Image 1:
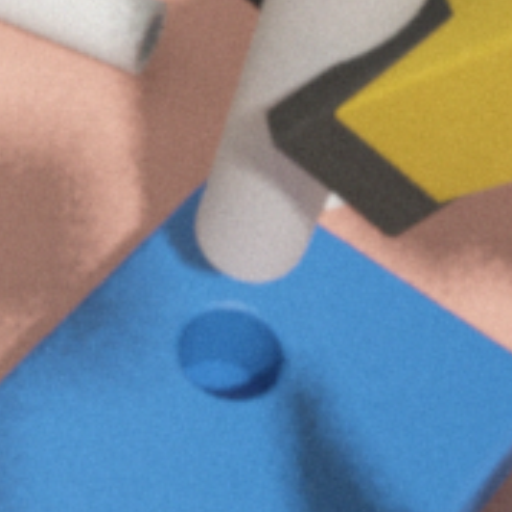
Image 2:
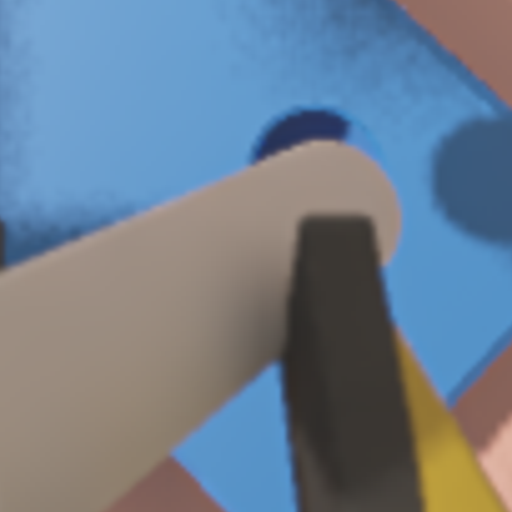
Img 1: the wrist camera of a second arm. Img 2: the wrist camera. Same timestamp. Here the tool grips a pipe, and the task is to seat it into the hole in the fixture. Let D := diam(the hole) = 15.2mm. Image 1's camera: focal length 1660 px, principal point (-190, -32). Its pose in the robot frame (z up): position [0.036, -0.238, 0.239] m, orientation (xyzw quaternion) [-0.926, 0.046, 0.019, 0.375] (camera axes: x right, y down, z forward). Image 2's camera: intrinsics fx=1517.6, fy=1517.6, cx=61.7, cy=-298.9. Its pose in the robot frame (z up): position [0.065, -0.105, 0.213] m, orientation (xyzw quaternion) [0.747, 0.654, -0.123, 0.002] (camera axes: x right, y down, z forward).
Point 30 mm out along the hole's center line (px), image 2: (309, 219)
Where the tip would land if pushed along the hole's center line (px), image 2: (333, 175)
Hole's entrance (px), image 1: (231, 350)
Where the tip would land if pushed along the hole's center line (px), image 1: (228, 338)
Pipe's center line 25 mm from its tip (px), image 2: (258, 258)
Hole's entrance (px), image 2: (317, 176)
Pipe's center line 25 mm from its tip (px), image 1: (281, 153)
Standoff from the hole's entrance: 27.1 mm
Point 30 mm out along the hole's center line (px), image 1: (256, 229)

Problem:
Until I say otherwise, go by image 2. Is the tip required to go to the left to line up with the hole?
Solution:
Yes

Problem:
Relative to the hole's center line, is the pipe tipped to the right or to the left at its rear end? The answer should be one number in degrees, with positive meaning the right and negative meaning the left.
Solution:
-13.4

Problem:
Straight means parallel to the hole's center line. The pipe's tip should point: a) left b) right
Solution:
a
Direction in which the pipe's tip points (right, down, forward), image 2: [0.41, 0.15, 0.90]
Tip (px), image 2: (329, 214)
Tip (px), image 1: (251, 230)
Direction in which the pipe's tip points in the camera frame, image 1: [0.08, 0.51, 0.86]

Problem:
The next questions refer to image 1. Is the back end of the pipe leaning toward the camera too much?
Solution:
Yes

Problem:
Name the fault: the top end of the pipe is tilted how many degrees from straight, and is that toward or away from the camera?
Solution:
12.8 degrees toward the camera
